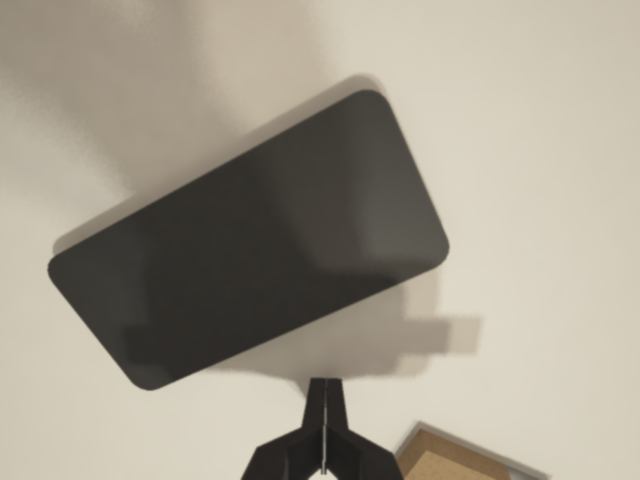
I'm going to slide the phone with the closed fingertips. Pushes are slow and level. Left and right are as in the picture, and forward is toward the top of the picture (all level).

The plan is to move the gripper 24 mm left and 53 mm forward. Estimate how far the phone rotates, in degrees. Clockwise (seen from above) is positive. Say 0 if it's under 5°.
0
